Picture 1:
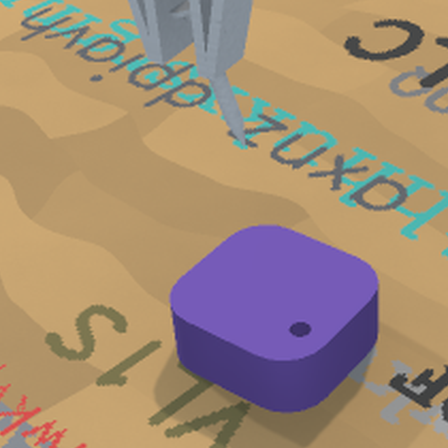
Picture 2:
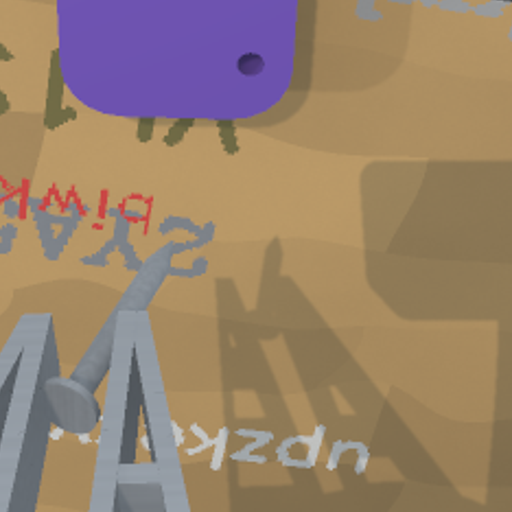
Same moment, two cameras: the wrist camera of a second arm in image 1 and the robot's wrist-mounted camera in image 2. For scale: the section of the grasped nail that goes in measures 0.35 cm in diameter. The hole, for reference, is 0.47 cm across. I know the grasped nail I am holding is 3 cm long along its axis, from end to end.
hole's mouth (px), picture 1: (300, 329)
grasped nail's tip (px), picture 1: (244, 145)
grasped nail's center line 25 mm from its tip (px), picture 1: (198, 28)
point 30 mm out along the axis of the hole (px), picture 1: (294, 220)
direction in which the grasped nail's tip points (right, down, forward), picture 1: [0.32, 0.83, 0.45]
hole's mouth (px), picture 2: (250, 64)
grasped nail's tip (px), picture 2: (172, 241)
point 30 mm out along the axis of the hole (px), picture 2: (251, 172)
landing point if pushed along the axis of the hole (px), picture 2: (187, 66)
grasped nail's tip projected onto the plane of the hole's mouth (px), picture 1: (258, 312)
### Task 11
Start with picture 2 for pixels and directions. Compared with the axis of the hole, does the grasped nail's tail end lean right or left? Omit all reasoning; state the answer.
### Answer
left
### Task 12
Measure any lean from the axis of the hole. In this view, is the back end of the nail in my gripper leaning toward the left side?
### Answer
Yes
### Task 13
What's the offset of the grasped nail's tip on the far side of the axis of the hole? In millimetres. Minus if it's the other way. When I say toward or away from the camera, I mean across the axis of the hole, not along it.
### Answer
1
